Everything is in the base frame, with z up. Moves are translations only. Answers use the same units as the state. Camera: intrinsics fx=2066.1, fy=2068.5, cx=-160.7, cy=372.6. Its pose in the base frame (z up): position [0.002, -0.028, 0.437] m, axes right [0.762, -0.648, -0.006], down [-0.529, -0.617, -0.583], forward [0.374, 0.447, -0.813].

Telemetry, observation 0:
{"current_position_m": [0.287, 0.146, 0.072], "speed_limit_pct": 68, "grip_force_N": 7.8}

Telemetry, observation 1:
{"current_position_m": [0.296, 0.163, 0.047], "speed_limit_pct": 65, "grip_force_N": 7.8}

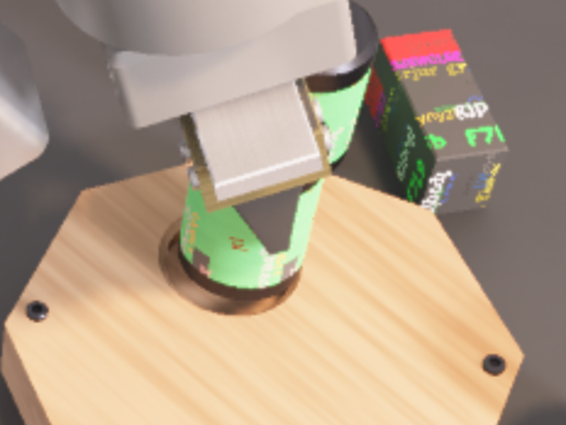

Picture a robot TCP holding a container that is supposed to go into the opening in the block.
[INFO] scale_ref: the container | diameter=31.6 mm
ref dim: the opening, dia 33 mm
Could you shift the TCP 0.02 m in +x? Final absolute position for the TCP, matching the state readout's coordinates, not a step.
[0.316, 0.163, 0.047]
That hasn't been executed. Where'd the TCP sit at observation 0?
[0.287, 0.146, 0.072]
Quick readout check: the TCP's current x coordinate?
0.296
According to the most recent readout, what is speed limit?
65%
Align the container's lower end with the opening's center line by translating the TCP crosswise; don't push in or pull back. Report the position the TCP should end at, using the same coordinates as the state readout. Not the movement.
[0.296, 0.165, 0.047]
